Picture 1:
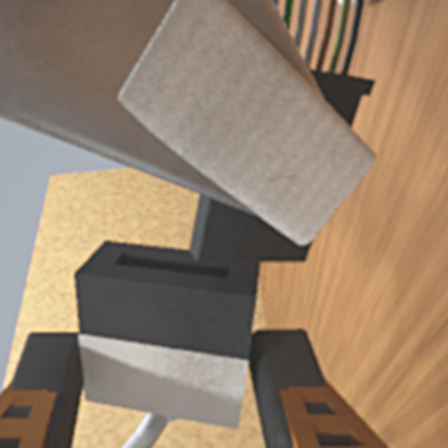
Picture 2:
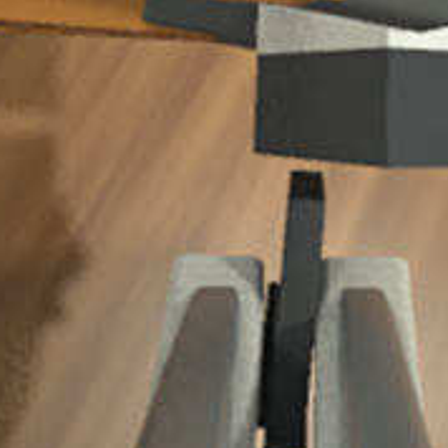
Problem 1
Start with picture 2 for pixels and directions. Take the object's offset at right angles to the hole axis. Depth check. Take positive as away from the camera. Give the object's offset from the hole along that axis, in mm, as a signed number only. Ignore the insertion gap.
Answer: +10
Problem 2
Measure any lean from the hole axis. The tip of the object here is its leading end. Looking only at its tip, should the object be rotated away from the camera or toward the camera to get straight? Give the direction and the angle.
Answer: Away from the camera, 6°
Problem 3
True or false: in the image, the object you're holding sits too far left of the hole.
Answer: True
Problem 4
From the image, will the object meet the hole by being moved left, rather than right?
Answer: No
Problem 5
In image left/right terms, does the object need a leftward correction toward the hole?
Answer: No
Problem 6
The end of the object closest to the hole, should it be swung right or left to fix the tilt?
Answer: It should be swung left.
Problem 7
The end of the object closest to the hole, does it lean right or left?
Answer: It leans right.
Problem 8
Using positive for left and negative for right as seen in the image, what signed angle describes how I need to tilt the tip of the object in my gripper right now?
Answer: 4°
